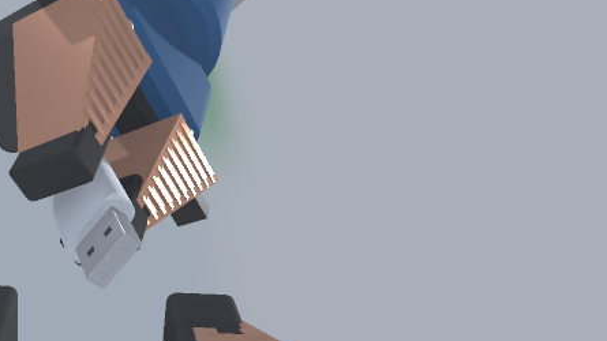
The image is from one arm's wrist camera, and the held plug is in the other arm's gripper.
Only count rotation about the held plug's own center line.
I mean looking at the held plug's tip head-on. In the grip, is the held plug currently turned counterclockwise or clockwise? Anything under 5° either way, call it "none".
Counterclockwise
